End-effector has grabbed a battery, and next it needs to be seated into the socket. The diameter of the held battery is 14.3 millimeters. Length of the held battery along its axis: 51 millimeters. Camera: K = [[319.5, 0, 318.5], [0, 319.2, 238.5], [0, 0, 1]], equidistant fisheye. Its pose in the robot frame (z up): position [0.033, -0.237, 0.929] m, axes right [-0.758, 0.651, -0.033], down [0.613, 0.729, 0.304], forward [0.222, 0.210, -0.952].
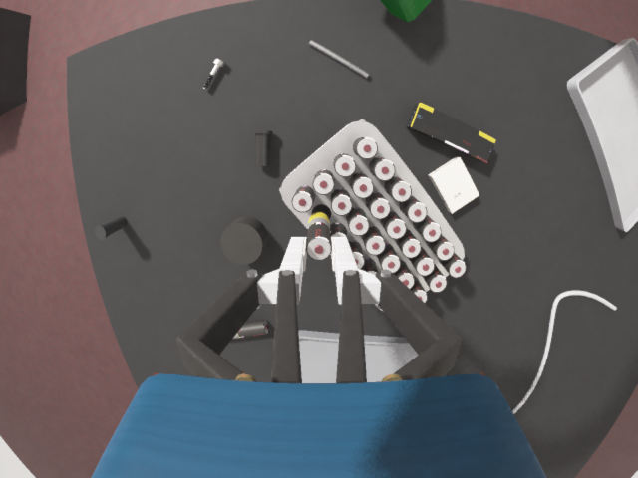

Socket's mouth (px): (321, 214)
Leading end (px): (319, 221)
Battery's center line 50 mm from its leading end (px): (319, 249)
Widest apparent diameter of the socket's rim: 20 px
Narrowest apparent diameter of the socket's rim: 19 px
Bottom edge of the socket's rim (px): (321, 223)
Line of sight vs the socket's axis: 13°
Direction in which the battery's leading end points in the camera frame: [0.00, -0.35, 0.94]

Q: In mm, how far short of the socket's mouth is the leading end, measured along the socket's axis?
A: Can't tell exactly when looking along the axis: roughly 5 to 30 mm. A look from the side would help.
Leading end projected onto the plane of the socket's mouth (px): (319, 216)
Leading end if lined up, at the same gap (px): (320, 219)

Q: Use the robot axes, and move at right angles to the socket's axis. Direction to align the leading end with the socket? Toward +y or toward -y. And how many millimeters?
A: -y, 0.5 mm

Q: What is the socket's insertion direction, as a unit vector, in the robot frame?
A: [0.00, 0.00, -1.00]

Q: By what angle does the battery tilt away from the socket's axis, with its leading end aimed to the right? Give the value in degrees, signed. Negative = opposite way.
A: -2

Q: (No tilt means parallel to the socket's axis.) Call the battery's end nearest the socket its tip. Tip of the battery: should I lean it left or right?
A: Right.

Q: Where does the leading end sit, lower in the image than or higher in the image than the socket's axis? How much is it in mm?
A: Lower, 1.7 mm

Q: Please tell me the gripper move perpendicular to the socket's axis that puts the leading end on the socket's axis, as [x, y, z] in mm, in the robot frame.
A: [-2.1, -0.5, 0.0]

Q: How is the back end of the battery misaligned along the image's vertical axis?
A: Tilted down

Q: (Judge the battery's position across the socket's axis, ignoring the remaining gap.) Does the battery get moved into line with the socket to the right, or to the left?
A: right

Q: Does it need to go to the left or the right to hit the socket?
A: right
